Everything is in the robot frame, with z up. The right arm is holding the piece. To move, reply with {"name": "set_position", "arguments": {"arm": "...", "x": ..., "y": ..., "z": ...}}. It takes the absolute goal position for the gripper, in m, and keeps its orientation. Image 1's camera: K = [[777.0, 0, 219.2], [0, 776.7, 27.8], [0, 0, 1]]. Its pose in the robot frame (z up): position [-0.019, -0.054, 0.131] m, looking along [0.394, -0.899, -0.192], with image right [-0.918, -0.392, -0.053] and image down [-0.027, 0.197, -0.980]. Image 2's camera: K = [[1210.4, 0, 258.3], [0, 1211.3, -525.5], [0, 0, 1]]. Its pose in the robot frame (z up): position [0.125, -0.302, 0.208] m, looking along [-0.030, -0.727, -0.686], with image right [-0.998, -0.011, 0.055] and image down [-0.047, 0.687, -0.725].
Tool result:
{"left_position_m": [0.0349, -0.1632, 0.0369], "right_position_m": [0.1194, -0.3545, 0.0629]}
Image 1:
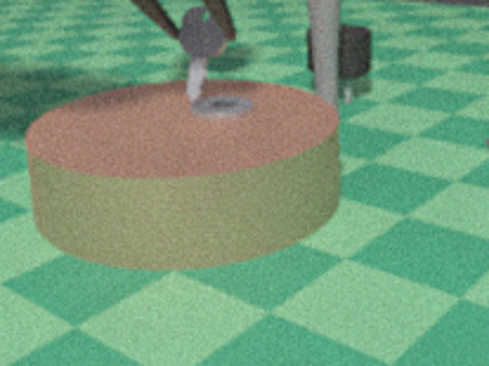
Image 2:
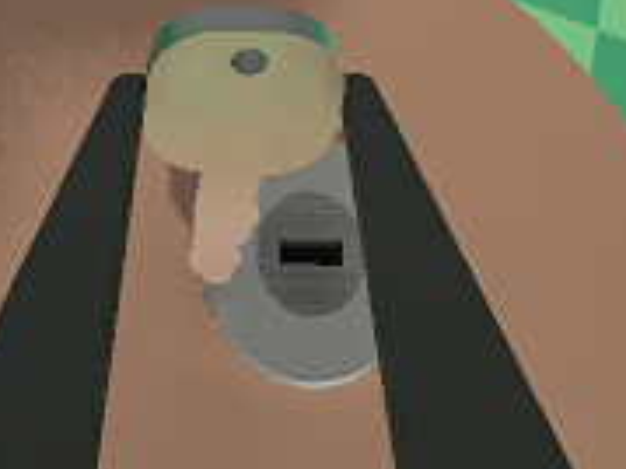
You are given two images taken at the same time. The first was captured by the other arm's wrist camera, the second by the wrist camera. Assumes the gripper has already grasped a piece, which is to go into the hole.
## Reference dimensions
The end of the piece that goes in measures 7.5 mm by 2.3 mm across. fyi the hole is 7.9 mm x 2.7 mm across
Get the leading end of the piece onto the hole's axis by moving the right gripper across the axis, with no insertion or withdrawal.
{"name": "set_position", "arguments": {"arm": "right", "x": 0.1081, "y": -0.3575, "z": 0.0629}}
